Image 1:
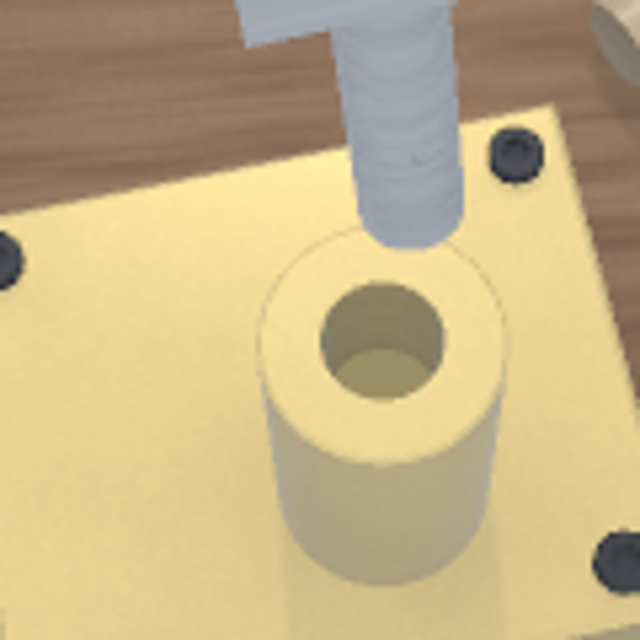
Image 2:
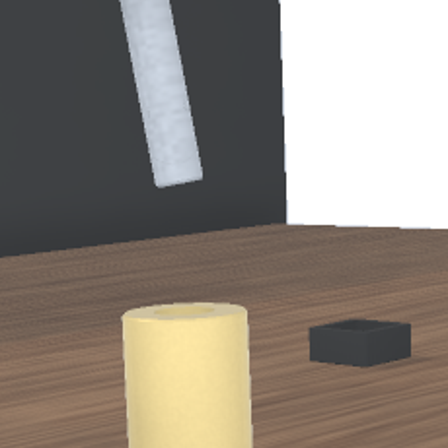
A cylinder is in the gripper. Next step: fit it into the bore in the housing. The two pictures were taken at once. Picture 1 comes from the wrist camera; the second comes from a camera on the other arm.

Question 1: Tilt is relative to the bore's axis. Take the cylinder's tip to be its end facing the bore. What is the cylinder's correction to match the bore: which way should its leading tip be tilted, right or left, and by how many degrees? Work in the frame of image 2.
Left, 8.3 degrees

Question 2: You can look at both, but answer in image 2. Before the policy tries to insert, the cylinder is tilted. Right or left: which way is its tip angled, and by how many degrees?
Right, 8.3 degrees

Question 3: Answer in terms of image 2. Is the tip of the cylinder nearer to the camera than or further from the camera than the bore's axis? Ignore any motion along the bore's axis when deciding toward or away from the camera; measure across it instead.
Further

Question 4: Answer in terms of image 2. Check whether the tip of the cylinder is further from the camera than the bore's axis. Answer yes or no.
Yes

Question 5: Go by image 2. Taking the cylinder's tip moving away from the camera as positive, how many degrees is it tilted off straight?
-4.3°

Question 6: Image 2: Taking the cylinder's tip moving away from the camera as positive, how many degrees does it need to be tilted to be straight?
4.3°
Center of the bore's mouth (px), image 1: [382, 340]
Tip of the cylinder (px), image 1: [411, 207]
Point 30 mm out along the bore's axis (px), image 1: [382, 185]
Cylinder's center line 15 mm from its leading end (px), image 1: [398, 86]
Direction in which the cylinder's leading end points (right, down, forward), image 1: [0.09, 0.52, 0.85]
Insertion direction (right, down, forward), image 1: [0.02, 0.39, 0.92]
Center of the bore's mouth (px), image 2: [184, 310]
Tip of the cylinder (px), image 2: [179, 183]
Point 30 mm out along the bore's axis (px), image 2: [176, 125]
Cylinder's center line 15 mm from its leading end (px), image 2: [162, 92]
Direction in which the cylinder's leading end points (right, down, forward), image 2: [0.19, 0.98, 0.05]
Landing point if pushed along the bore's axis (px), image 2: [185, 308]
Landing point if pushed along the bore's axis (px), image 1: [409, 311]

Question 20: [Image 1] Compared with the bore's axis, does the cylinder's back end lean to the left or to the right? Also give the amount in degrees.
4.2° left
